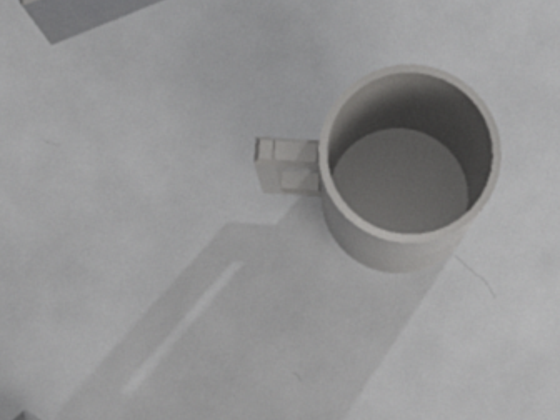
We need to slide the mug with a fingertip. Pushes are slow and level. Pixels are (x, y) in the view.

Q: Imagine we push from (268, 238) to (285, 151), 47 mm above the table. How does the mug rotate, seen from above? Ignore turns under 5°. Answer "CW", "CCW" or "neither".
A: CW

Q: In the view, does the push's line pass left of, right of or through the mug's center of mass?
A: Left of it

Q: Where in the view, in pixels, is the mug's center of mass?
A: (388, 179)

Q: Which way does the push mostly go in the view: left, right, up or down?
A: up
